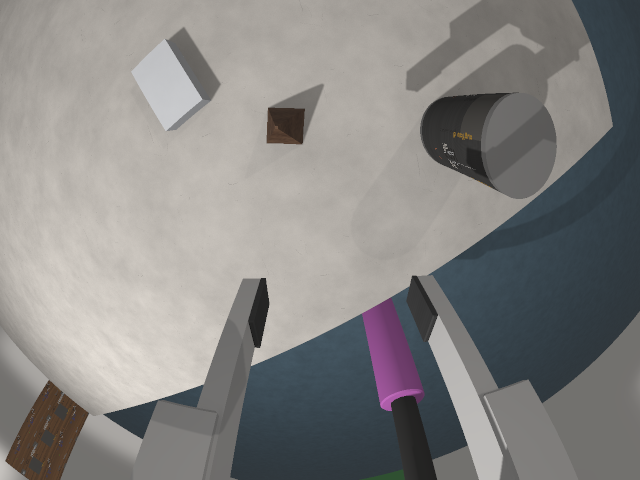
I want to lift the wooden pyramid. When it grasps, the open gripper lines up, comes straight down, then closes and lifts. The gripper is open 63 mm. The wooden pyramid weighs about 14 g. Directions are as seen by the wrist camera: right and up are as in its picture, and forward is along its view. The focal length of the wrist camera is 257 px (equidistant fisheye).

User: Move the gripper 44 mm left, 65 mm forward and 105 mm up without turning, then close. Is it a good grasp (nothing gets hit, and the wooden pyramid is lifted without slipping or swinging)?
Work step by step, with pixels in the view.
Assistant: Open fingertips: (231, 131) and (314, 126)
Their height above the table: 53 mm
Way in: clear.
The fingers overlap it by 3 mm from their tips.
Width at the pads: 3 mm
Once gripped, the pads press on it about 15° from head-on.
Weight: about 14 g
Center of mass: (283, 126), 0 mm horizontally from the middle of where it's gripped
The pads can hold that.
Answer: Yes

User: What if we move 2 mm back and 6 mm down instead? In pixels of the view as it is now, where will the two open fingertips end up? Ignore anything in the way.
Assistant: (267, 305) and (409, 301)

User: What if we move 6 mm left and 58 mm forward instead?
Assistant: (275, 273) and (370, 272)
